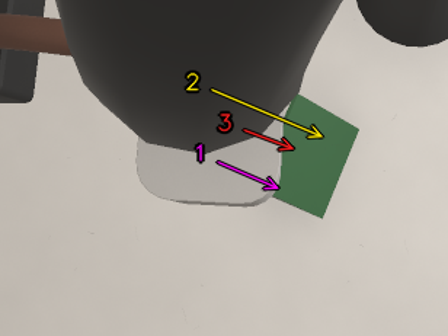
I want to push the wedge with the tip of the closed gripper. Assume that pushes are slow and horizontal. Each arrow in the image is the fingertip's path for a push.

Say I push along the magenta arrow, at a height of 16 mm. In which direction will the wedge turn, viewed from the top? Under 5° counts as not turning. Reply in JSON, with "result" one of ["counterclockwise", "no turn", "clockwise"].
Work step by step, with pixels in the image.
The push goes from [217, 162] to [277, 187].
In the image, it goes mostly right.
The center of mass is at [299, 153].
The push's line passes below the center of mass.
Pushing right, below the center of mass, turns it counterclockwise.
Answer: {"result": "counterclockwise"}
